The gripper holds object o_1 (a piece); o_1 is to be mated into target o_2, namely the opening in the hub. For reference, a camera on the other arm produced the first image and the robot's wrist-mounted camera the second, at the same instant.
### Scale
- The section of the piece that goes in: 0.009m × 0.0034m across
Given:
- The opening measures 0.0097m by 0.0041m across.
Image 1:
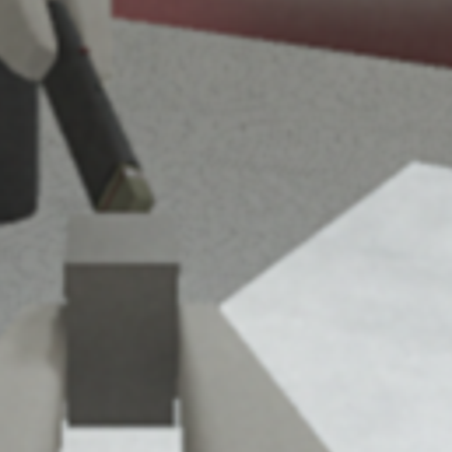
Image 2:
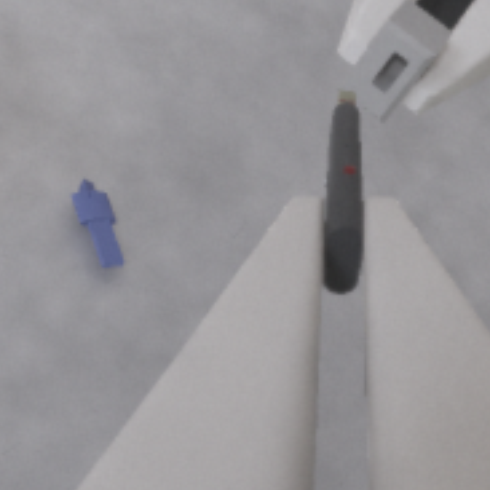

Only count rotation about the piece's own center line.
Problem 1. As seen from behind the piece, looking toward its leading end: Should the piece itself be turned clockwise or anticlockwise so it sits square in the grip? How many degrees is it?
Anticlockwise, 8°
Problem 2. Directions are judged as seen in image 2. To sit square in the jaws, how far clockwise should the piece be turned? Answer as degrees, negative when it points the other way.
-8
